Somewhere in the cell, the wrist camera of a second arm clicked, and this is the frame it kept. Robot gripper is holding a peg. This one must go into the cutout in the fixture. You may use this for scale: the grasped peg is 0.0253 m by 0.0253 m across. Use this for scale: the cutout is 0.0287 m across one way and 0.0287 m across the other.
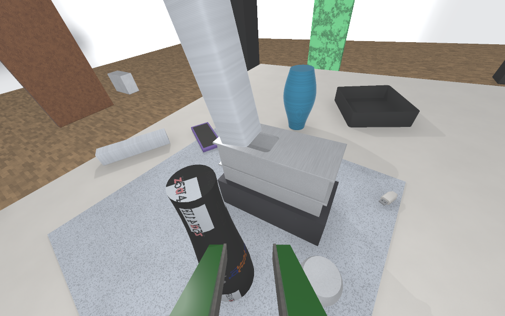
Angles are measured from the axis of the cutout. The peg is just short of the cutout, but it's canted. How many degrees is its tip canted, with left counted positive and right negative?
-9.4°
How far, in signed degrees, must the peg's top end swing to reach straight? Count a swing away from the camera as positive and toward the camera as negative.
-3.4°
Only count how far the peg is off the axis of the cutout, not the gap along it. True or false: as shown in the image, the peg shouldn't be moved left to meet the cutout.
True
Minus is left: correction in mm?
17.5 mm
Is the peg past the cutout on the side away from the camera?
No
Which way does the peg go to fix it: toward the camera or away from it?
Away from the camera, 29.7 mm.
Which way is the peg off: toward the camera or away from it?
Toward the camera, 29.7 mm.
